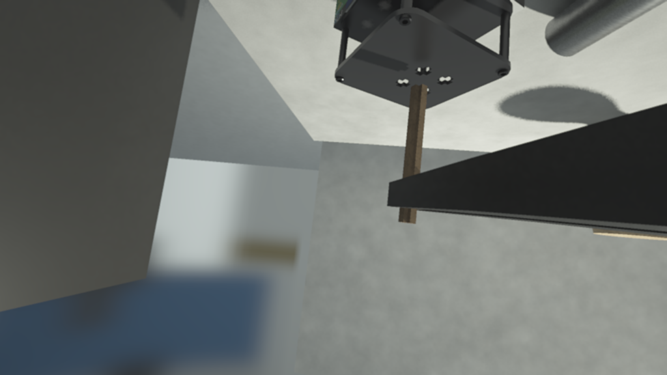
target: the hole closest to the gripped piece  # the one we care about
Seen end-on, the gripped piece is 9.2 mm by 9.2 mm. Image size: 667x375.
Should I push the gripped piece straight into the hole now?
Not yet. Move the gripped piece 0.15 cm right and 0.18 cm toward the camera. Then guide it straight in.
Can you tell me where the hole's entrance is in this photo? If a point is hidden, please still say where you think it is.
(423, 71)
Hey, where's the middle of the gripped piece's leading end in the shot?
(419, 88)
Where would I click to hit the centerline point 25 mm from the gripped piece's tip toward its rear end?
(415, 128)
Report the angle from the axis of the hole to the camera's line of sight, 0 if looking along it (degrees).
59
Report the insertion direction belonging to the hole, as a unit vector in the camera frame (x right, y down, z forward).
[0.11, -0.99, 0.12]
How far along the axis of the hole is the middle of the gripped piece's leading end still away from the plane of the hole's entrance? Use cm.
0.96 cm
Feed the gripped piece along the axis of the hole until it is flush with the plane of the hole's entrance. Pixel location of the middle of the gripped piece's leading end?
(420, 73)
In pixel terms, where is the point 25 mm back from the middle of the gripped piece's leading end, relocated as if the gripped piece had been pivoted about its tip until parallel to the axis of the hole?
(416, 128)
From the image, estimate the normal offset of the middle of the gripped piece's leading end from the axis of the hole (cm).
0.24
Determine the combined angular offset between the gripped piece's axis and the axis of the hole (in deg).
1
